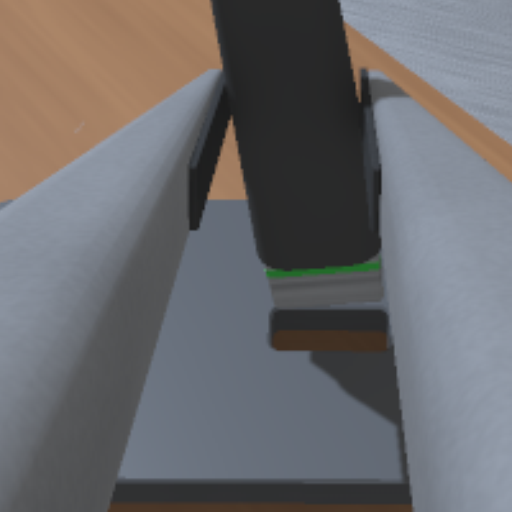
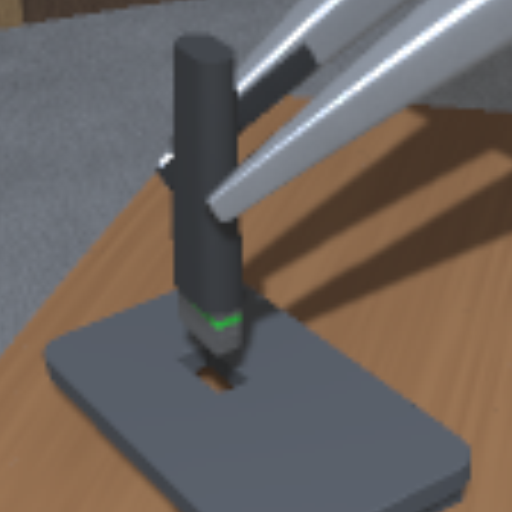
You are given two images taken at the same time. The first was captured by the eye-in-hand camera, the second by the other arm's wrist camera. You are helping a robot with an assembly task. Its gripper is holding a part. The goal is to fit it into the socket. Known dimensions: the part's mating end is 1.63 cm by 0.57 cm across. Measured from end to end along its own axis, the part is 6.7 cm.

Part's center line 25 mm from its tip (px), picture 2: (206, 235)
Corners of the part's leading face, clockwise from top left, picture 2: (179, 318), (201, 310), (239, 347), (217, 356)
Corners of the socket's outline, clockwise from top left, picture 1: (272, 307), (389, 308), (391, 349), (270, 349)
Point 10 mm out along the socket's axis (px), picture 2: (208, 328)
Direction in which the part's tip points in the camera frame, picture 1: [0.11, 0.76, 0.64]
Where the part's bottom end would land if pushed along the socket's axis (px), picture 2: (213, 368)
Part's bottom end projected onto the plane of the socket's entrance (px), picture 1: (328, 328)
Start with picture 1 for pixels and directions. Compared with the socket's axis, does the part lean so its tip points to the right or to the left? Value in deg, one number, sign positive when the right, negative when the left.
7
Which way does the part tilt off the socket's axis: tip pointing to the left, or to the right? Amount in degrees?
7 degrees right
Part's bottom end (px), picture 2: (209, 332)
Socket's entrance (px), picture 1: (330, 328)
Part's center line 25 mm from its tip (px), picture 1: (307, 174)
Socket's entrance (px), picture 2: (212, 367)
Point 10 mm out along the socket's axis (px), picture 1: (331, 287)
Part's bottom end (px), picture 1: (329, 290)
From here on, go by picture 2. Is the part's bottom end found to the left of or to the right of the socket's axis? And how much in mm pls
0.1 mm right
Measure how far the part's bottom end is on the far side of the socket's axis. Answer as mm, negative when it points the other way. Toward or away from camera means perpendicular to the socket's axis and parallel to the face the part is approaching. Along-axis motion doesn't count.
-0.3
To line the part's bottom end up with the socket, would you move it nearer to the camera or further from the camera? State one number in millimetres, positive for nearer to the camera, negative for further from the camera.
-0.3
